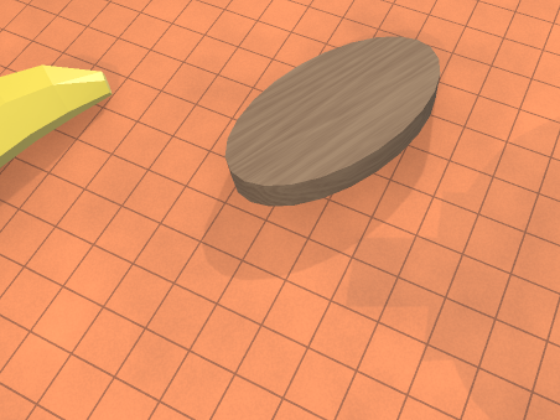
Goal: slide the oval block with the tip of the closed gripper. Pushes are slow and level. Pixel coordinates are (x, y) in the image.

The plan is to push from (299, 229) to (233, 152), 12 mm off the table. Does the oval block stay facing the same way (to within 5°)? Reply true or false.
false
